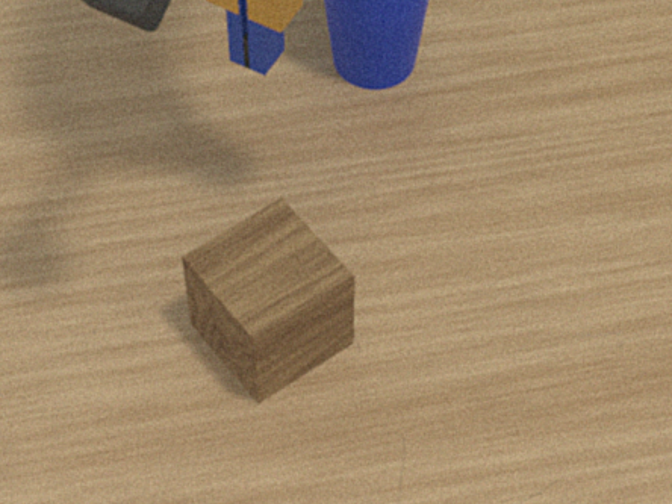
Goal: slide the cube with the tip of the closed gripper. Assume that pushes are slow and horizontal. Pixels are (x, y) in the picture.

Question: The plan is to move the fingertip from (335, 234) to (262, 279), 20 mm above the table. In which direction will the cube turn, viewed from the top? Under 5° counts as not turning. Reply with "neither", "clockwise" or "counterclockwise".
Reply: counterclockwise
